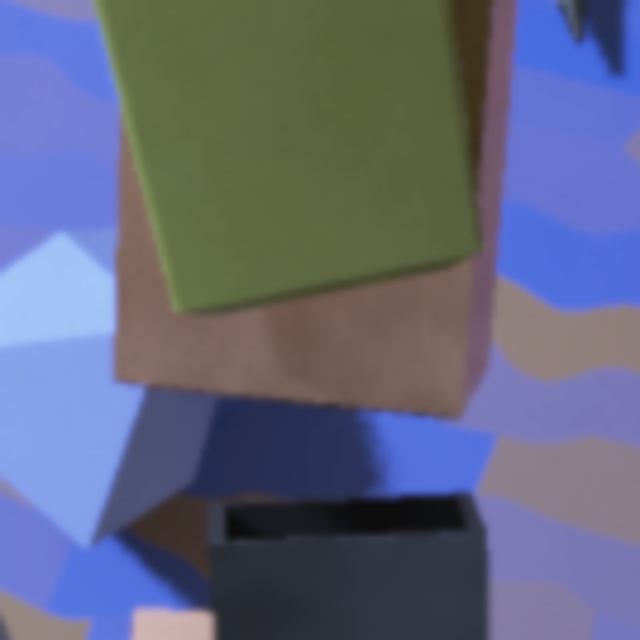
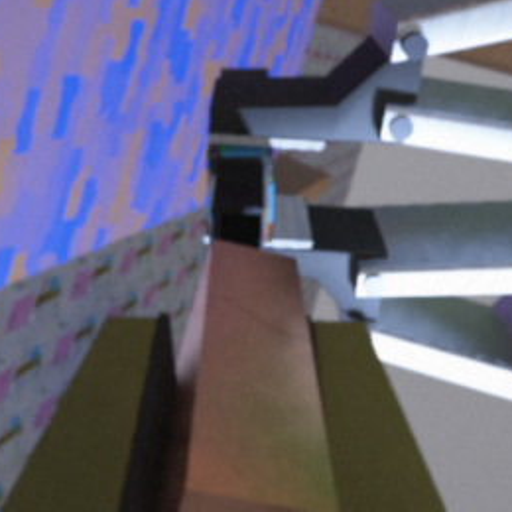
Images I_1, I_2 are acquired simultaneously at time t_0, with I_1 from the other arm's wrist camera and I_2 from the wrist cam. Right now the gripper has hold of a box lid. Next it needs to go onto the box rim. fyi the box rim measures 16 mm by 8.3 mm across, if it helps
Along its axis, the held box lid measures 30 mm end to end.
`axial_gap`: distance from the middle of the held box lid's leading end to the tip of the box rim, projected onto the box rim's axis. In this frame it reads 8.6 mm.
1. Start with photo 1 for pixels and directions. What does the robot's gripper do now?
Swing the box lid's back end 4.9° left, pivoting on its leading end. Turn it 14.5° counterclockwise, as seen from its back end. Shift the box lid 1.9 mm right. Then guide it straight on.

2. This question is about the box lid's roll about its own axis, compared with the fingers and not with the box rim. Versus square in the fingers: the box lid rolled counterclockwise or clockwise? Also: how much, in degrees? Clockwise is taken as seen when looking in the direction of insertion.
clockwise, 14.4°
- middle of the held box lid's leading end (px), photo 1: (306, 377)
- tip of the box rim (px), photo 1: (344, 517)
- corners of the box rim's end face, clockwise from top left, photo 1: (208, 502), (470, 490), (488, 532), (208, 545)
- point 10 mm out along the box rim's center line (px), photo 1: (339, 353)
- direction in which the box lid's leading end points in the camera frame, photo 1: [-0.06, 0.96, 0.28]
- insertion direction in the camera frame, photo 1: [0.03, 0.96, 0.27]
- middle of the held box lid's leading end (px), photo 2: (236, 306)
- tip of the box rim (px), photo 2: (238, 251)
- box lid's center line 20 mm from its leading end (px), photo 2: (233, 460)
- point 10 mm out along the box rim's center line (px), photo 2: (235, 303)
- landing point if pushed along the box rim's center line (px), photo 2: (238, 261)
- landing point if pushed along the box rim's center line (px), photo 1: (311, 518)

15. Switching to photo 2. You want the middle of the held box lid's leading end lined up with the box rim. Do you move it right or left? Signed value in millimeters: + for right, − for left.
-0.1
